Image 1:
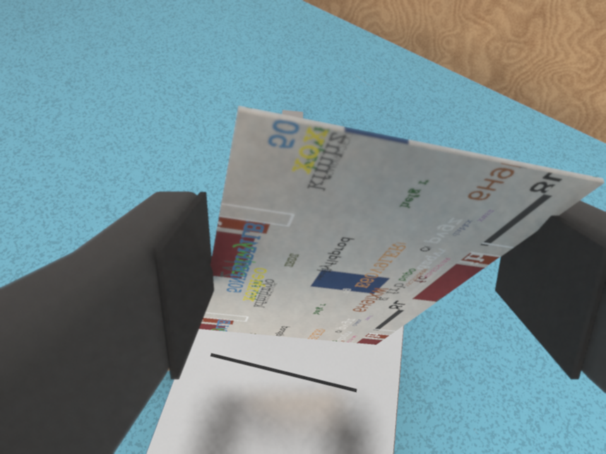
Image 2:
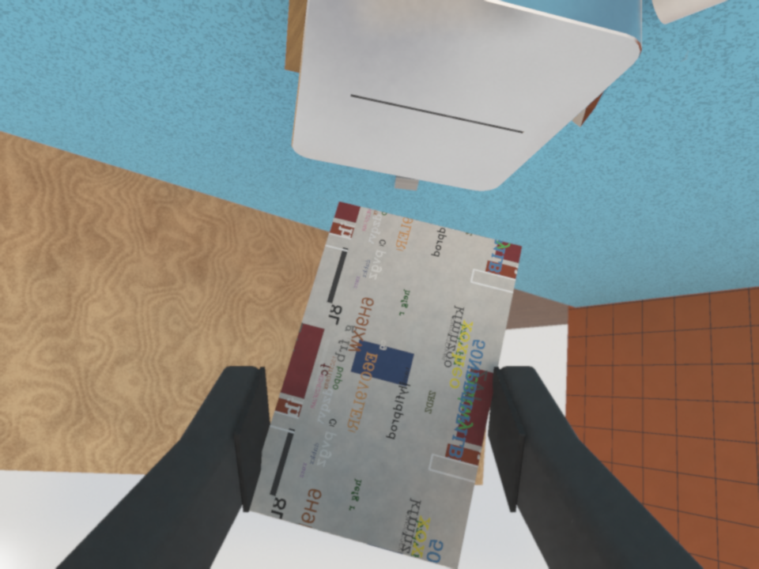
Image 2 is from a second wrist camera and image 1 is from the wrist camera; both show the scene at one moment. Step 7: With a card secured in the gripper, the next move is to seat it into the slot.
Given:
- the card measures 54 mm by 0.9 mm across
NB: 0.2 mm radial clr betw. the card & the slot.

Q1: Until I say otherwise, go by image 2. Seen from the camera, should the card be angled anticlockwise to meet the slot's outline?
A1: No
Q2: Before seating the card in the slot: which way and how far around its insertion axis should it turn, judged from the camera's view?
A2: clockwise 11.8°
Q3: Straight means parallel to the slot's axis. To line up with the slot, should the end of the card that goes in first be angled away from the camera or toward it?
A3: toward
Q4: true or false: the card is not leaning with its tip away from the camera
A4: false
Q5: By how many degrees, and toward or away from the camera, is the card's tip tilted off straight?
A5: 3.2 degrees, away from the camera.
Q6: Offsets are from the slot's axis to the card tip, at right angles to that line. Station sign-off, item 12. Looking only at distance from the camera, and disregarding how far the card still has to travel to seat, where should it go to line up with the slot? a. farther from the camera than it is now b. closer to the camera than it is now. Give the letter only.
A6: b
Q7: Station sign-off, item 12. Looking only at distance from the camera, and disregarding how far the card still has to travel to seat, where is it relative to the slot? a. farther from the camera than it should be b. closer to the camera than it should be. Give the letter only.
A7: a
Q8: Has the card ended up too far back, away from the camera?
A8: Yes
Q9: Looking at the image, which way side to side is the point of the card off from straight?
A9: Right
